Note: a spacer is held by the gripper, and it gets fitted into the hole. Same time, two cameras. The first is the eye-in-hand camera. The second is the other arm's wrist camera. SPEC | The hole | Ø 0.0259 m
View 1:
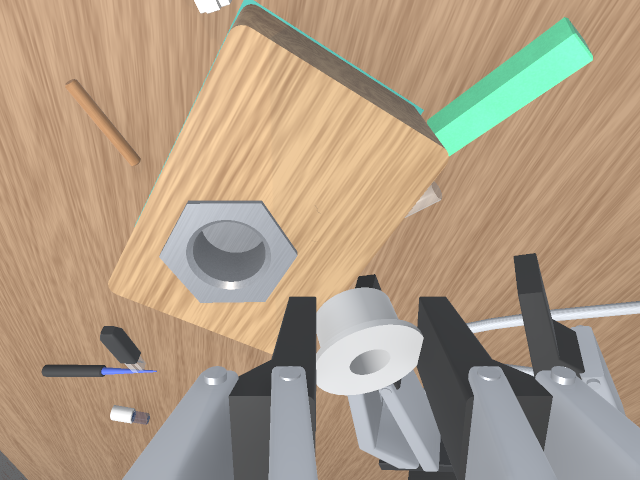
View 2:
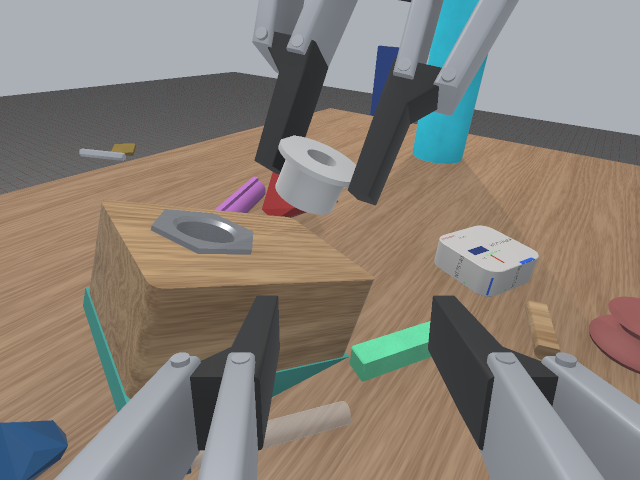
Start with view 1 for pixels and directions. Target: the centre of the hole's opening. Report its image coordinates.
(228, 256)
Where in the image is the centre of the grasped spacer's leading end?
(352, 315)
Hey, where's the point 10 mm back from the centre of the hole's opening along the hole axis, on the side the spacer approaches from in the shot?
(226, 272)
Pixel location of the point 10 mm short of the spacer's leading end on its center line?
(362, 341)
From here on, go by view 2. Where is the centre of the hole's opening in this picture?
(207, 228)
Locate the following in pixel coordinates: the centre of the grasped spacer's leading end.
(304, 196)
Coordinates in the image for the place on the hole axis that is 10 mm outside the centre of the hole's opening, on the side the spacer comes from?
(211, 208)
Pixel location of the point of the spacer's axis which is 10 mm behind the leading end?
(314, 174)
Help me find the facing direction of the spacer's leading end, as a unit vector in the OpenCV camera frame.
[-0.39, 0.76, 0.51]
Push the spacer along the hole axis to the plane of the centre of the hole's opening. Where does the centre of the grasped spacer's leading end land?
(283, 265)
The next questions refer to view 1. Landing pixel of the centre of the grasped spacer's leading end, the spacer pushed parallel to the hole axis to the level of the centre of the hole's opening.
(342, 257)
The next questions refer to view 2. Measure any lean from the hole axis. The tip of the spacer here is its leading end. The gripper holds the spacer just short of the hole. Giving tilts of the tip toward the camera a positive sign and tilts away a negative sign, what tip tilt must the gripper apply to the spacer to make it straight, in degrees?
+14°
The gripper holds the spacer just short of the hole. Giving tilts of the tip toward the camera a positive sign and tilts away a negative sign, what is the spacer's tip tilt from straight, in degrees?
-14°
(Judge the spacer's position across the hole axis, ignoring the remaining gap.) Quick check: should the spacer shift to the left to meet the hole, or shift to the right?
It should shift to the left.
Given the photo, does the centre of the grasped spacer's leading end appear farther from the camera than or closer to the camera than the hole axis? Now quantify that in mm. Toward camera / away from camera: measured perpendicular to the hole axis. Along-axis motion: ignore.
19.7 mm closer
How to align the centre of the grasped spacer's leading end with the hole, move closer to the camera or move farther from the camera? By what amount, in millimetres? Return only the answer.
19.7 mm farther
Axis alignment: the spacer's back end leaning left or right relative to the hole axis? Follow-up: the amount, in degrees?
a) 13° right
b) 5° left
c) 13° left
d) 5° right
d
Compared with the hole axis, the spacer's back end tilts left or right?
right
